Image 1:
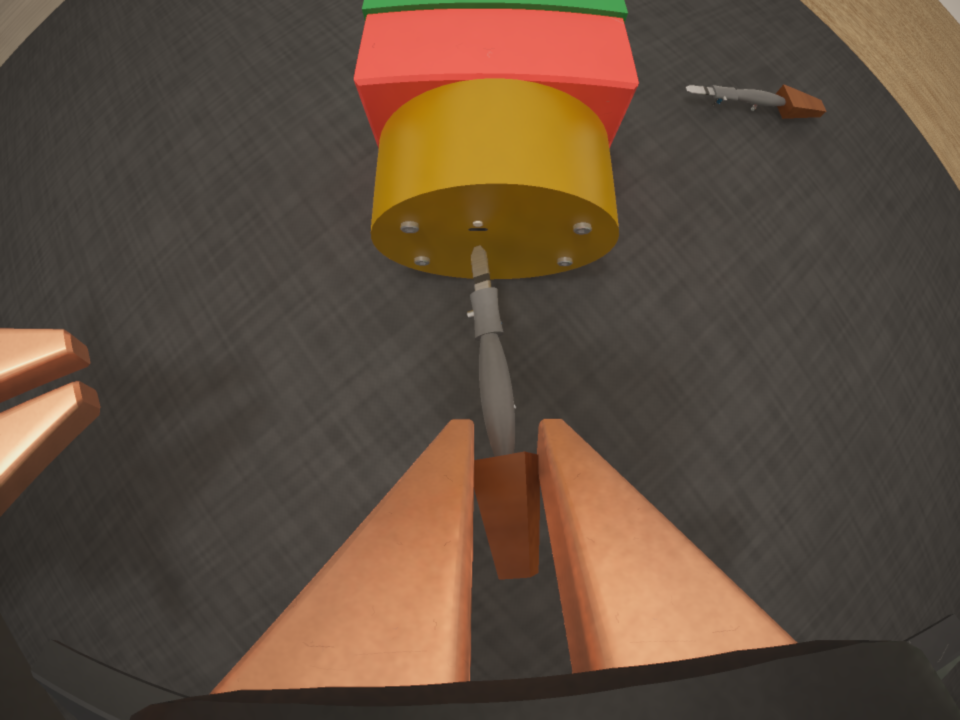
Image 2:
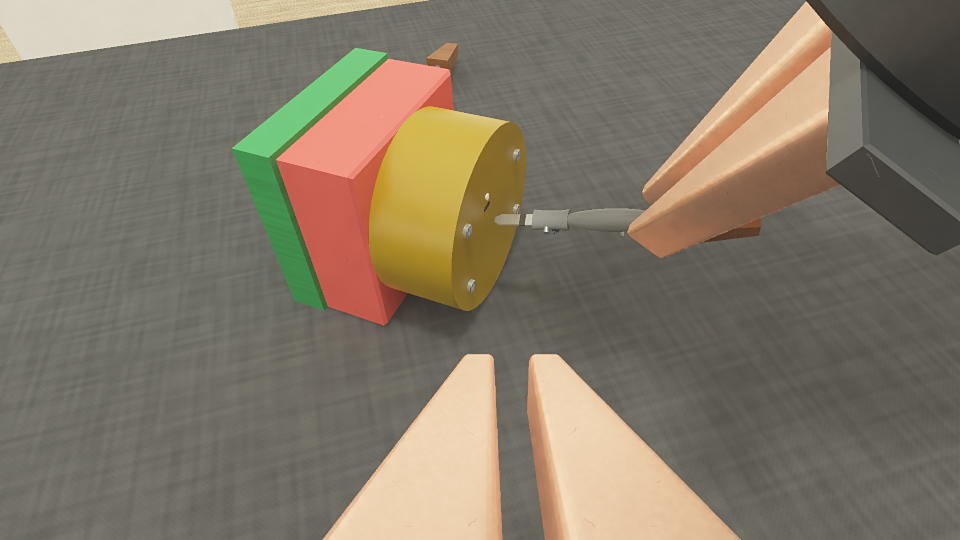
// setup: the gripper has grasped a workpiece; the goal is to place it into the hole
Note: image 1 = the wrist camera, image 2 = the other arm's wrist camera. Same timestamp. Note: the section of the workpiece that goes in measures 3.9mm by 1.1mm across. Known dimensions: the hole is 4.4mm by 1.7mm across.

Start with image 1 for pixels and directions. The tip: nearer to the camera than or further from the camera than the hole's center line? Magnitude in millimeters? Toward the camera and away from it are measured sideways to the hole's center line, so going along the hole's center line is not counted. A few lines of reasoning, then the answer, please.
Image 1: tip at (477, 246), hole at (478, 229)
Image 2: tip at (494, 219), hole at (486, 206)
Let g be the gap along the axis, d the offset away from image 1's camera, and s the offset to the right in image 1
s ≈ -0.1 mm
In image 1 it looks 4.0 mm out along the axis: 0.92 g + 0.4 d = 4.0
In image 2 it looks 3.3 mm across the axis (down is positive): 0.74 d - 0.67 s = 3.3
Solving: g = 2.4 mm, d = 4.4 mm
=> 4.4 mm further

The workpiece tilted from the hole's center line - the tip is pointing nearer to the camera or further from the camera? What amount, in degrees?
12° further

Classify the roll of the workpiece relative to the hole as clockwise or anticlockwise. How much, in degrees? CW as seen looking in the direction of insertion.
24° anticlockwise

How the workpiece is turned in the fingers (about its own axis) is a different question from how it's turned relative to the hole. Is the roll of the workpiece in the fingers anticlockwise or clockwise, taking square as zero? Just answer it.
anticlockwise

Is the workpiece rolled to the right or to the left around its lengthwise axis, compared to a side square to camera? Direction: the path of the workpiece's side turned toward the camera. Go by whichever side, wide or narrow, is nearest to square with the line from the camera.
left

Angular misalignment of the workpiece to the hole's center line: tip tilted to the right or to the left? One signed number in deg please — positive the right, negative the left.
-6

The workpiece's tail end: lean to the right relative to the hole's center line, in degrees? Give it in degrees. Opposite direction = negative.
6
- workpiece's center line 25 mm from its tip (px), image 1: (490, 347)
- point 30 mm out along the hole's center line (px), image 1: (477, 363)
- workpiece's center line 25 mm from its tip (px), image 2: (577, 220)
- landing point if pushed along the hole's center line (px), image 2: (487, 217)
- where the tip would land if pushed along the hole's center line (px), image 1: (477, 236)
